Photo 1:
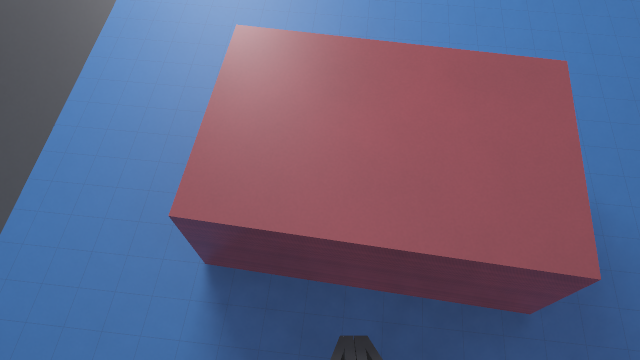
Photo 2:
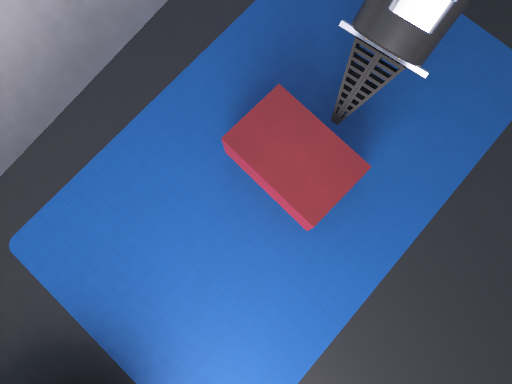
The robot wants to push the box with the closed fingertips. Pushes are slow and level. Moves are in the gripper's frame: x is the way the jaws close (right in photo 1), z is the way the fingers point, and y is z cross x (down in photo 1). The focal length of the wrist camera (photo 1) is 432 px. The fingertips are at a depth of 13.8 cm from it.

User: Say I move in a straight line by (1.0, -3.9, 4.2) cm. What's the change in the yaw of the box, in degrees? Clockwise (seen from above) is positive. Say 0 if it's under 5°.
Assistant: 0
